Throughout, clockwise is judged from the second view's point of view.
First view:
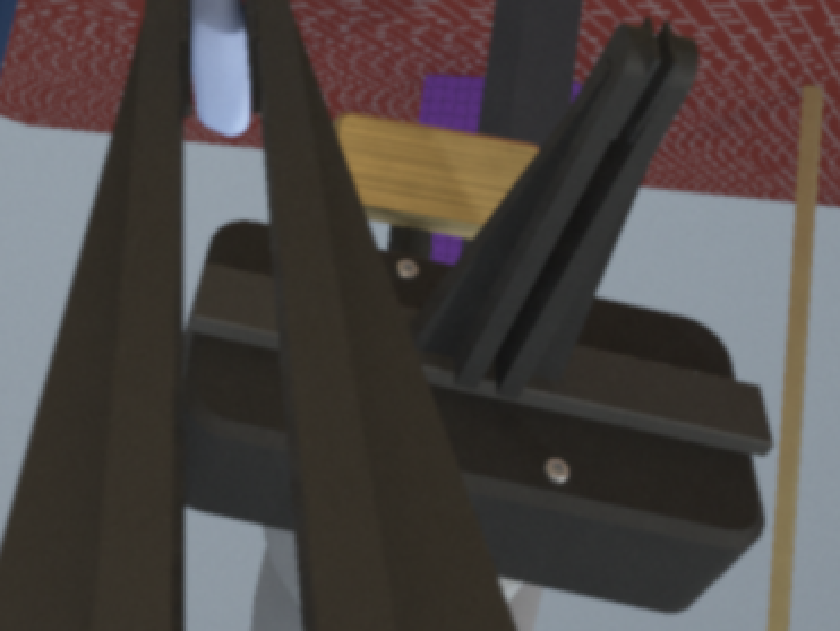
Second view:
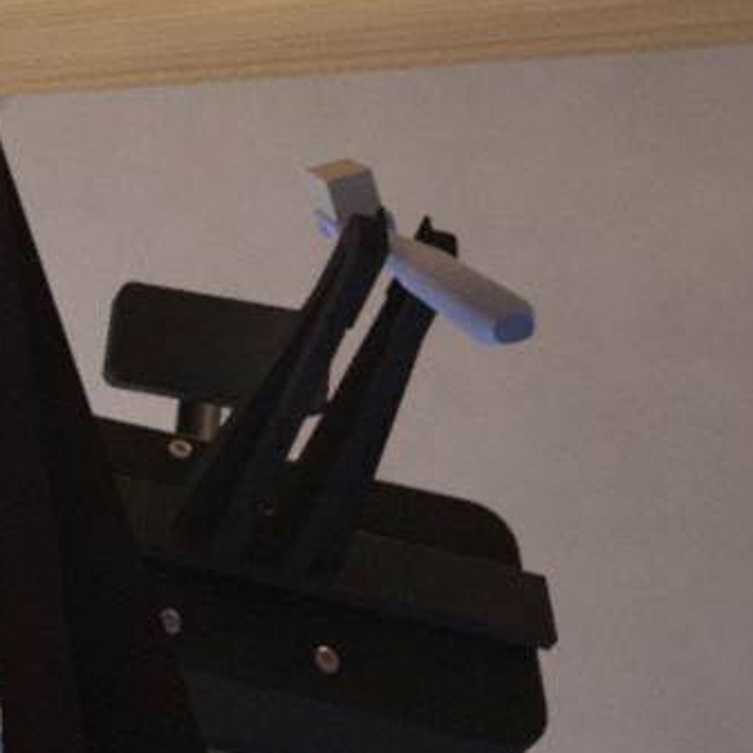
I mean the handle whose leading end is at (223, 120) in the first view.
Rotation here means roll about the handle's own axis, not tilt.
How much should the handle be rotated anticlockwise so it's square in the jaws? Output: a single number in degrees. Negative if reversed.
-28.5
